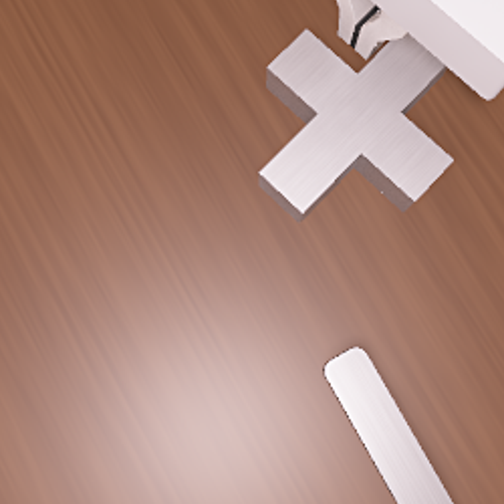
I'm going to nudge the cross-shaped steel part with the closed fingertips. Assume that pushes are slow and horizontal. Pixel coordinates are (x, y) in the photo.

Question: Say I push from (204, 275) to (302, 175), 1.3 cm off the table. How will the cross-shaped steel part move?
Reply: It slides along with almost no turn.
